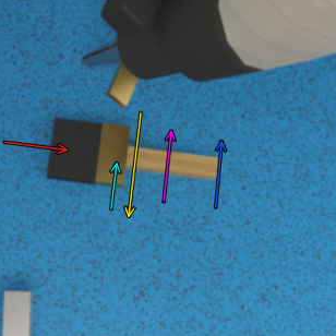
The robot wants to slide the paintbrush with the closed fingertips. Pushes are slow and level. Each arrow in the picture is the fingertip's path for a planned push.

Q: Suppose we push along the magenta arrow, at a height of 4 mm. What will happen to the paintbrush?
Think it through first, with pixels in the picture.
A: The push goes from [163, 201] to [171, 131].
In the picture, it goes mostly up.
The center of mass is at [117, 156].
The push's line passes right of the center of mass.
Pushing up, right of the center of mass, turns it counterclockwise.
Answer: It slides, and turns counterclockwise by about 30° (seen from above).
